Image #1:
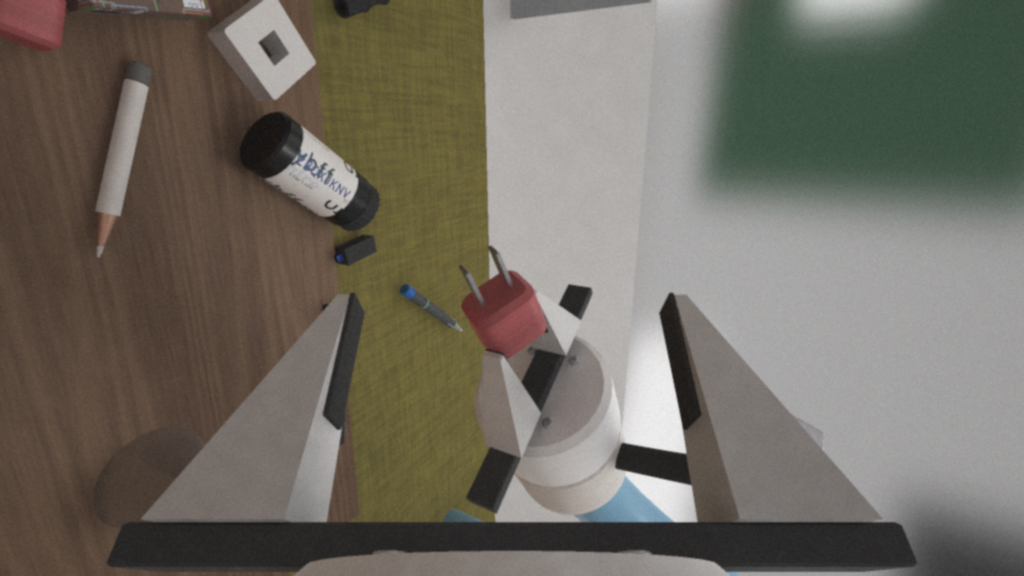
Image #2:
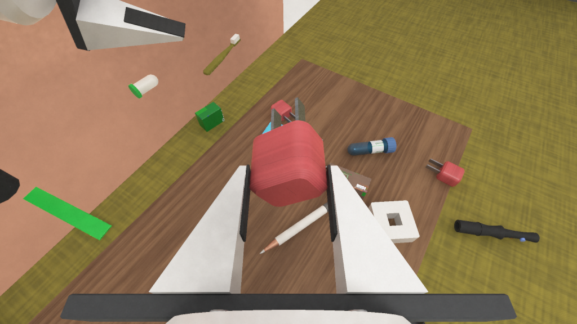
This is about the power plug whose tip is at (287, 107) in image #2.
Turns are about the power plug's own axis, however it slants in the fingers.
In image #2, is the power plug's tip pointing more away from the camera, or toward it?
away
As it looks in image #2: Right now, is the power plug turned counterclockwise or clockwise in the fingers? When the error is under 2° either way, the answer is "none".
counterclockwise
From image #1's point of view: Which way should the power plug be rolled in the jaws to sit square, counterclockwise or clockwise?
counterclockwise
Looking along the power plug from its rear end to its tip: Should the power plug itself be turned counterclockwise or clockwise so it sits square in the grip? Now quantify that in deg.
32° clockwise
